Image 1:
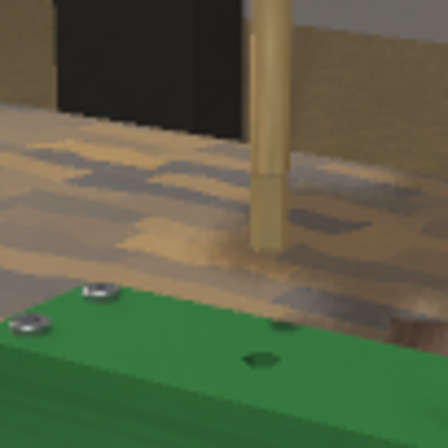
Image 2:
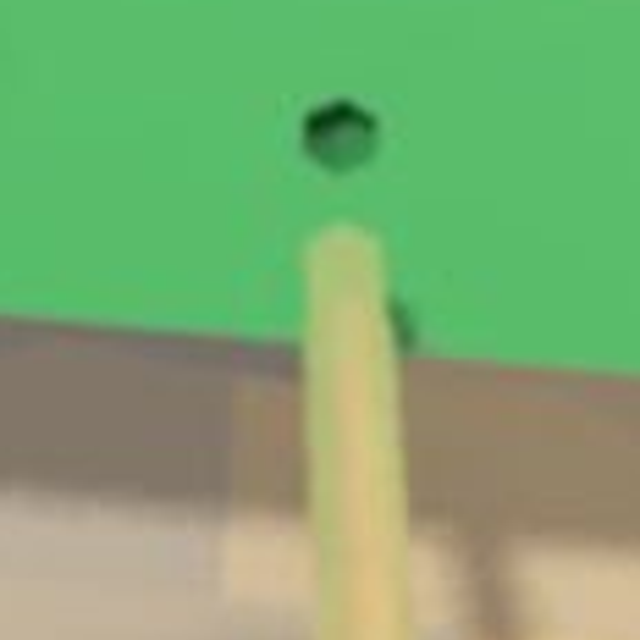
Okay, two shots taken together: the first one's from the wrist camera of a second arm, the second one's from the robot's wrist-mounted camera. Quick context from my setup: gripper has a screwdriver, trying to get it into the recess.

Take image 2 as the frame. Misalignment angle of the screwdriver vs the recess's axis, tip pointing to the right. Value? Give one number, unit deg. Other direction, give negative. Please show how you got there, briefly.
Tip at [343, 259]
30 mm back along its center line: [357, 515]
If it were straight, that would be at [357, 515]
The difference has a component of 0.0 px to the right
At about 20.49 px/mm, that's 0.0 / 20.49 = 0.0 mm
Its back end leans asin(0.0 / 30) = 0° that way
Final answer: 0
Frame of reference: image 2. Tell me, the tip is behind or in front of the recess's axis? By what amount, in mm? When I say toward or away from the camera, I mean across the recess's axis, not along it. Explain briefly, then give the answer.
Image 2: tip at [343, 259], recess at [340, 137]
Image 1: tip at [268, 246], recess at [261, 359]
Let g be the gap along the axis, d the offset away from image 2's camera, and s the offset to the right in image 2
s ≈ -0.2 mm
In image 2 it looks 6.8 mm out along the axis: 0.39 g + 0.92 d = 6.8
In image 1 it looks 14.2 mm out along the axis: 0.92 g + 0.36 d + 0.15 s = 14.2
Solving: g = 15.1 mm, d = 1.0 mm
Final answer: Behind, 1.0 mm
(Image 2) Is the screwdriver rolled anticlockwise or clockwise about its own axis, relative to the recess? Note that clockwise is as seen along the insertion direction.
Anticlockwise
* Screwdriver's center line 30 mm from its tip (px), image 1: [272, 4]
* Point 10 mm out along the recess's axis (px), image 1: [263, 286]
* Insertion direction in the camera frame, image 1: [-0.06, 0.94, 0.33]
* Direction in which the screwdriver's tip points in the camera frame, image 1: [-0.06, 0.94, 0.33]
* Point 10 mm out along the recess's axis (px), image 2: [344, 205]
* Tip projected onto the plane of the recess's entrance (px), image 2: [338, 154]
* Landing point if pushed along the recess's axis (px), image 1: [266, 357]
